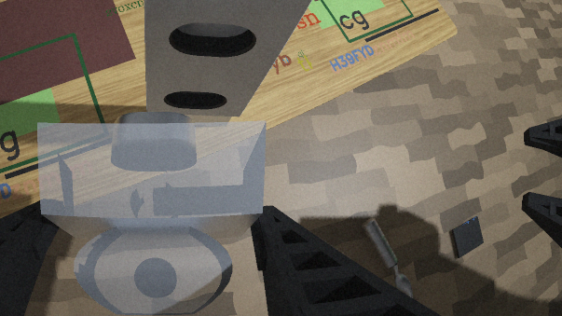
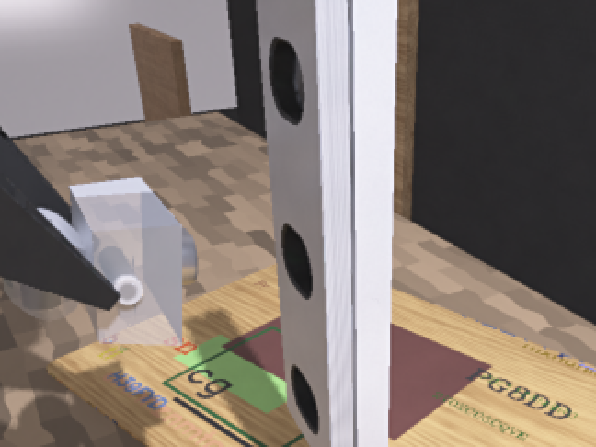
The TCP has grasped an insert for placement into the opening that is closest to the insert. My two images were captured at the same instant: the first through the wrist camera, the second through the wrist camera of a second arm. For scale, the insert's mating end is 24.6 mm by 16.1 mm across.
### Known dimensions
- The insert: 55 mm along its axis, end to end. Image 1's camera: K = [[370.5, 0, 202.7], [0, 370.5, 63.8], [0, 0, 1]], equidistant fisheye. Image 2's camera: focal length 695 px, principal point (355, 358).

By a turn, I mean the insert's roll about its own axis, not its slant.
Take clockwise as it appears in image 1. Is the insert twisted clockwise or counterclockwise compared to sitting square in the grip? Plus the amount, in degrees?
clockwise, 4°
